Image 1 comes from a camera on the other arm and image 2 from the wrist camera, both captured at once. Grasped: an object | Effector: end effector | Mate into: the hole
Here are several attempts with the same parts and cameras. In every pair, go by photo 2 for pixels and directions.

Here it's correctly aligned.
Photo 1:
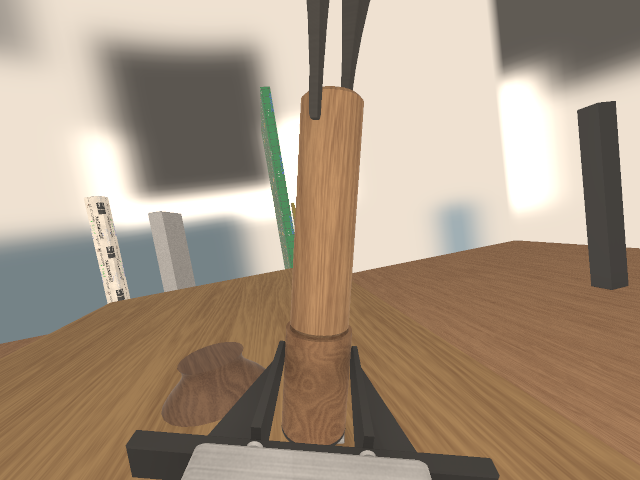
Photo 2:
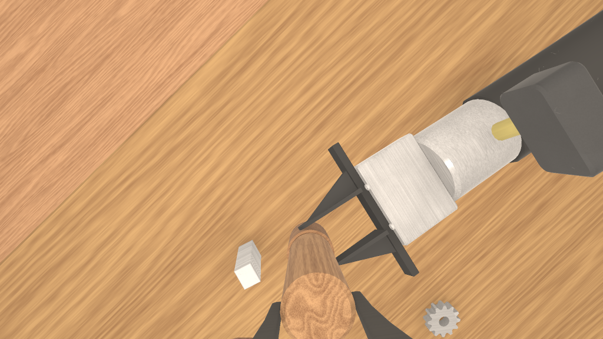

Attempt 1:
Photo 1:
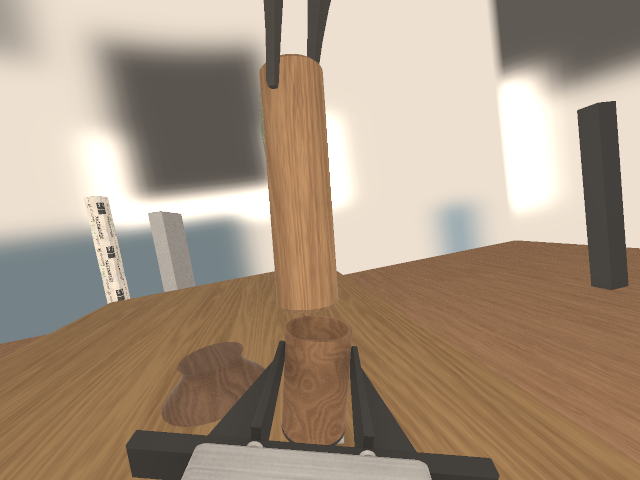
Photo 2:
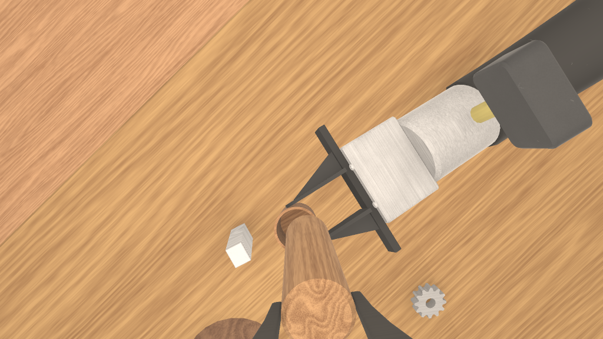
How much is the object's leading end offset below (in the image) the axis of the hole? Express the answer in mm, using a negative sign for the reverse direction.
+2.2

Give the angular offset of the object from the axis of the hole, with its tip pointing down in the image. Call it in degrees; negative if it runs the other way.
-8

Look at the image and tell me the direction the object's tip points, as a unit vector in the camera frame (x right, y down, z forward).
[-0.02, -0.10, 0.99]

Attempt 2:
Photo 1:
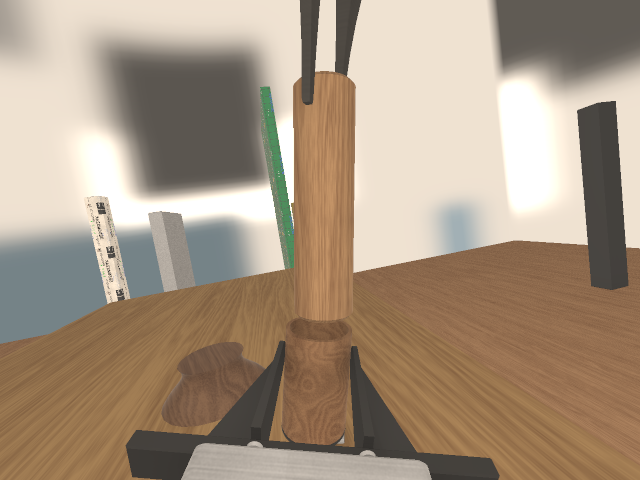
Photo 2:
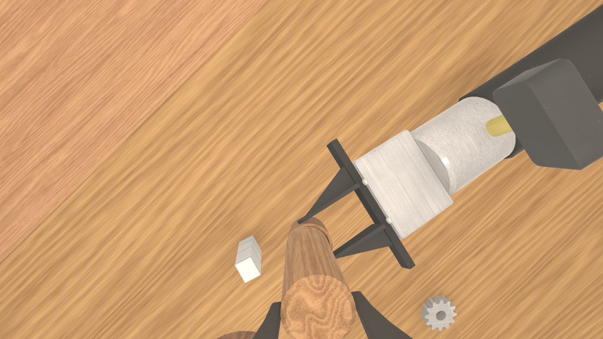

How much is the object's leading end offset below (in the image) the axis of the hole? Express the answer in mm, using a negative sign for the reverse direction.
-1.0

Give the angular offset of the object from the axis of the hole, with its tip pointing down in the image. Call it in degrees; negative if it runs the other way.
-3

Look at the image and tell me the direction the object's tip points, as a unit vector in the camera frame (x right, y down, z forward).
[-0.02, -0.01, 1.00]

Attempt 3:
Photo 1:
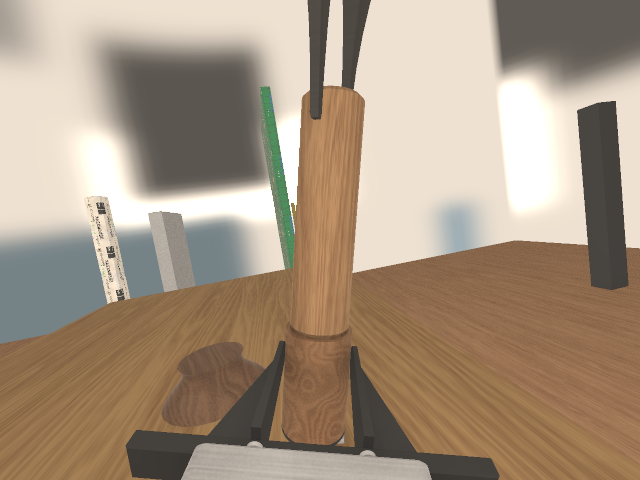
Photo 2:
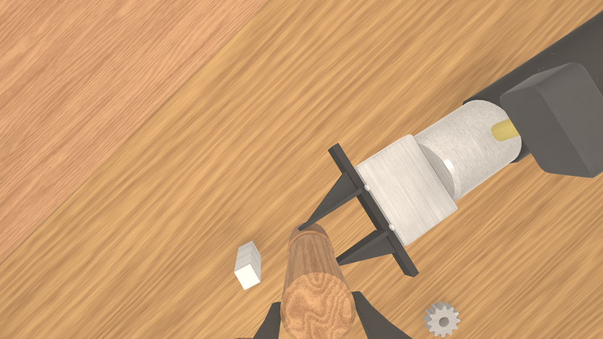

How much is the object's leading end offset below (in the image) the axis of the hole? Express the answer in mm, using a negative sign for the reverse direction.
0.0

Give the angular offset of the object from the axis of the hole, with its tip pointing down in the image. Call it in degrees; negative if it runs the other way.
0

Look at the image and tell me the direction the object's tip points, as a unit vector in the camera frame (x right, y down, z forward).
[0.00, 0.04, 1.00]

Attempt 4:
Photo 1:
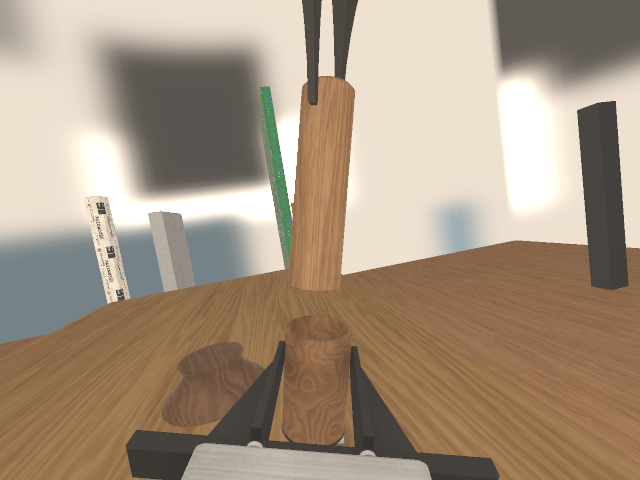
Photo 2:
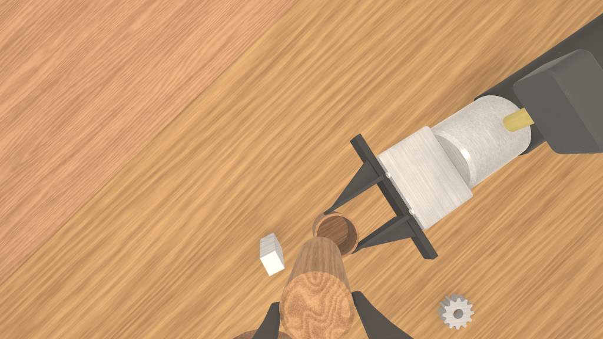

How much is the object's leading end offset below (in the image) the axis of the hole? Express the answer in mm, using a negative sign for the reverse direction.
+13.3

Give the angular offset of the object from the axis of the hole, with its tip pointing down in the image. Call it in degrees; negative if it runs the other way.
-1

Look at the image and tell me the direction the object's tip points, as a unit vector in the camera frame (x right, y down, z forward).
[0.06, 0.06, 1.00]
